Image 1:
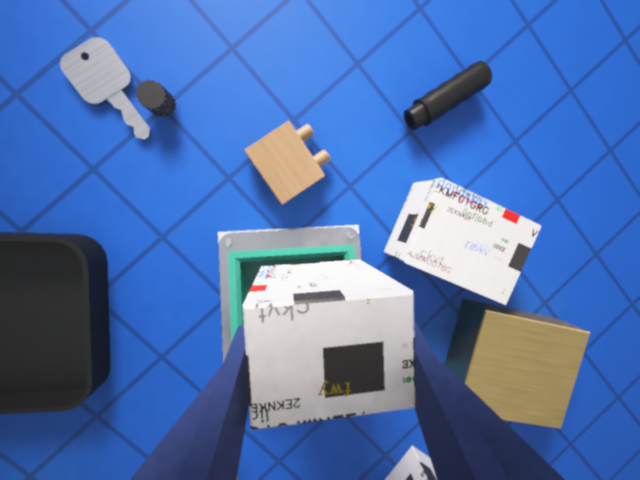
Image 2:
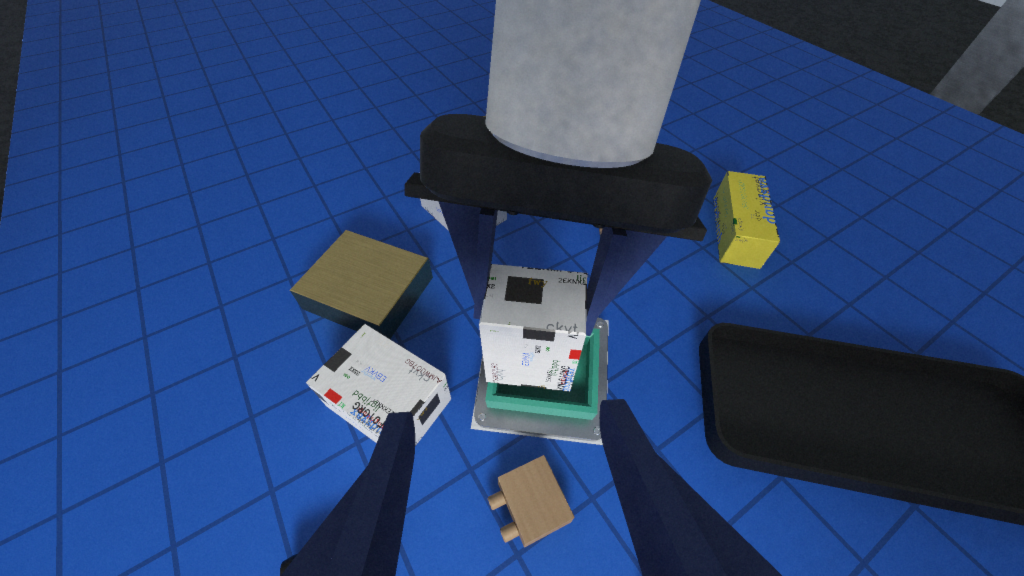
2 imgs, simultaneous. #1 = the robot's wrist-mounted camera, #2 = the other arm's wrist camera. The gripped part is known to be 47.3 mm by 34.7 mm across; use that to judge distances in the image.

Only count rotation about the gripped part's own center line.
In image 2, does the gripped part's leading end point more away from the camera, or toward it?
Away

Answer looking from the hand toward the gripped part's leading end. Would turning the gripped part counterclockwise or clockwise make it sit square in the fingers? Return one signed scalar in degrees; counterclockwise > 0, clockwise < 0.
-0.1

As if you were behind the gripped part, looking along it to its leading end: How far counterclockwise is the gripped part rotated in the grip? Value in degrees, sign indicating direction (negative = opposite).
0.1
